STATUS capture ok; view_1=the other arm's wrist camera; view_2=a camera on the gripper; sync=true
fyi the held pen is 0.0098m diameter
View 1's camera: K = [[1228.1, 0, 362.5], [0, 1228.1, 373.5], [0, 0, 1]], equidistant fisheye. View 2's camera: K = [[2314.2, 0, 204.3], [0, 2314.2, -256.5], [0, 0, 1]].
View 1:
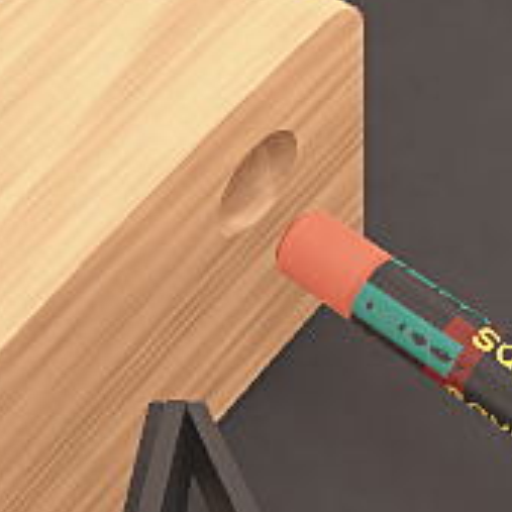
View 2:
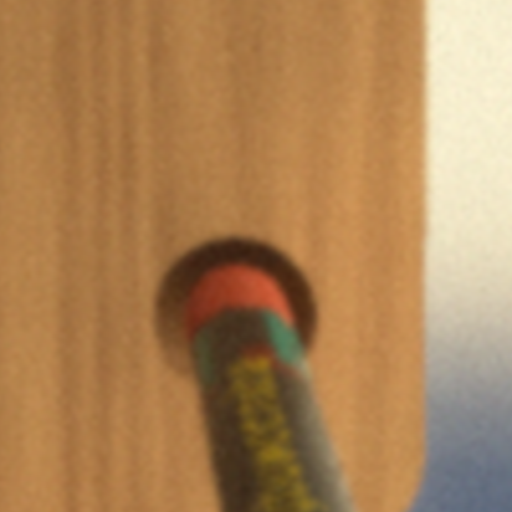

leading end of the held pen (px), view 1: x=296, y=237
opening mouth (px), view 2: x=234, y=317
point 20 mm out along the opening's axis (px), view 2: x=237, y=389
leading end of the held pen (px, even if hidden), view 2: x=234, y=314
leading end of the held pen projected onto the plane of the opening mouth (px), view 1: x=241, y=201
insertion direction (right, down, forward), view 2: [0.00, -0.08, 1.00]
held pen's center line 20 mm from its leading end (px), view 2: x=252, y=383
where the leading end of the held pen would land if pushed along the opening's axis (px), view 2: x=233, y=283
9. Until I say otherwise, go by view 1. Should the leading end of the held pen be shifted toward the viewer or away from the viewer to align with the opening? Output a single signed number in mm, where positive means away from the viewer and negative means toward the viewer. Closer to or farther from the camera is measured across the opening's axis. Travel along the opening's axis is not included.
1.3
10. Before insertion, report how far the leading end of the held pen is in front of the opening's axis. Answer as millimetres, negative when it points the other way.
1.3
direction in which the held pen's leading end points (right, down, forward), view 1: [-0.77, -0.55, 0.32]
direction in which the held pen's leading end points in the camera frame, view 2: [-0.07, -0.05, 1.00]
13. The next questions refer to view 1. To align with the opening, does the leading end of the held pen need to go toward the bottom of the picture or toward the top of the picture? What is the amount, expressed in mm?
3.2 mm up
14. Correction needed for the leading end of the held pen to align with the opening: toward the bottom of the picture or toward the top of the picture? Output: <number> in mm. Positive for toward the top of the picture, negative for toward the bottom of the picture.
3.2
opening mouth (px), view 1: x=257, y=183
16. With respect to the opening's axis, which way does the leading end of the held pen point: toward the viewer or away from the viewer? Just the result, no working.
away
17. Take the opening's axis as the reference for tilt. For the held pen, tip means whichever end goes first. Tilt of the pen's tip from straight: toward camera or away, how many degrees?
Away, 4°
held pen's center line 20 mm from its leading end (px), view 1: x=417, y=320
